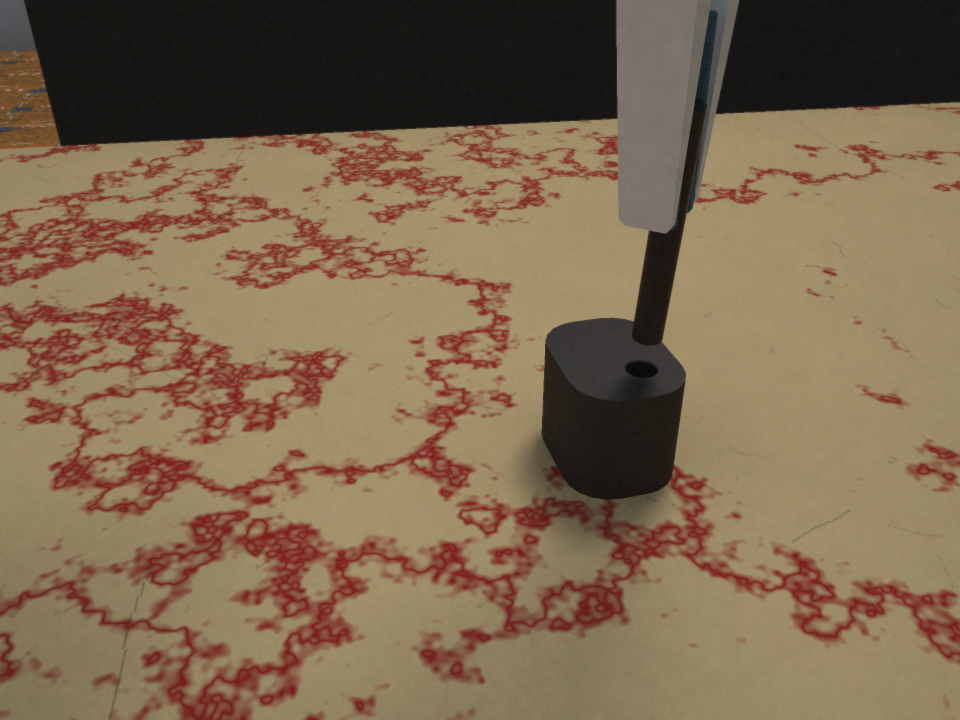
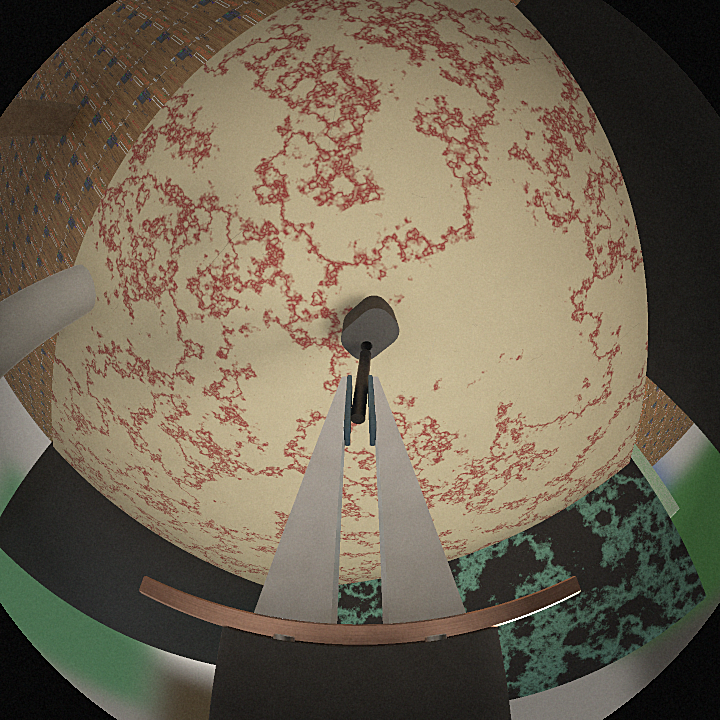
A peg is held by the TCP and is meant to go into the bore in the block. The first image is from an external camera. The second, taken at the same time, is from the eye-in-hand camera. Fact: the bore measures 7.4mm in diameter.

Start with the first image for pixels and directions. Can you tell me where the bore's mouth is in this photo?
(641, 368)
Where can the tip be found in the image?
(647, 336)
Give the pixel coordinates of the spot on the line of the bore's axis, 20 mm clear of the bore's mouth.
(649, 294)
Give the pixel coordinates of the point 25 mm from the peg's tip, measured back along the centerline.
(663, 243)
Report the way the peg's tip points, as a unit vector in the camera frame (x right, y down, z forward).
[-0.03, 0.79, 0.61]
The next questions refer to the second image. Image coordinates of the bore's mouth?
(366, 346)
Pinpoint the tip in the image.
(365, 354)
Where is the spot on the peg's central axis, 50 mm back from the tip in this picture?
(358, 410)
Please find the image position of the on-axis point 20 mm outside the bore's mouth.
(367, 361)
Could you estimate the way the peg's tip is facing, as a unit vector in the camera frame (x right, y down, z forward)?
[0.08, -0.56, 0.82]
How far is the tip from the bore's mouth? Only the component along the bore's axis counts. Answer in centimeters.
0.95 cm
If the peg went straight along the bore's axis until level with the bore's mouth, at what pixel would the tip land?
(365, 347)
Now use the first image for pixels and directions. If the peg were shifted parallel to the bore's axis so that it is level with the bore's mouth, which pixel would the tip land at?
(643, 370)
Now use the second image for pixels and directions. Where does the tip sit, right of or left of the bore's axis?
Left
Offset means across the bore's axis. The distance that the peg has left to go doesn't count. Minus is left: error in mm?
-0.8 mm
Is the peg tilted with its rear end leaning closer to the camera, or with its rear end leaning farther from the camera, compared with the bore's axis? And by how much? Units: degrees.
Farther, 4°
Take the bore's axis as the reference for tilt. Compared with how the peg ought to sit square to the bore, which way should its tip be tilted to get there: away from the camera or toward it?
Away from the camera
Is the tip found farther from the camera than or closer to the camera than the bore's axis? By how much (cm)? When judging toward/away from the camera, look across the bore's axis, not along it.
Farther, 0.07 cm
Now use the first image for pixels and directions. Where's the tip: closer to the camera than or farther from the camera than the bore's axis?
Closer
